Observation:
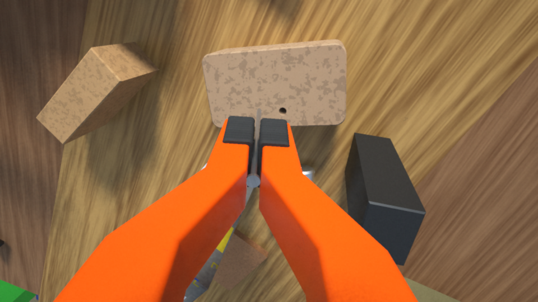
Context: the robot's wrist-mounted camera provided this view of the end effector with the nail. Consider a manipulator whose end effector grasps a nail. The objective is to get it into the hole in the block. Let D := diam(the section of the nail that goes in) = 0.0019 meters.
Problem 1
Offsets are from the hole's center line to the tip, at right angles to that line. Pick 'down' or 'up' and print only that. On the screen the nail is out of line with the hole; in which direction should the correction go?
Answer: down
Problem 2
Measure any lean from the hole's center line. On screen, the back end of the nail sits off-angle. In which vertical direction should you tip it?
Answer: Up
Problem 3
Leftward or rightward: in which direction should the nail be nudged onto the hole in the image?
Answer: Rightward
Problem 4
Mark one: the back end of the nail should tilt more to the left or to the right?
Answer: left
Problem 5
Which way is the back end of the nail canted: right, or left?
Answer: It's canted right.
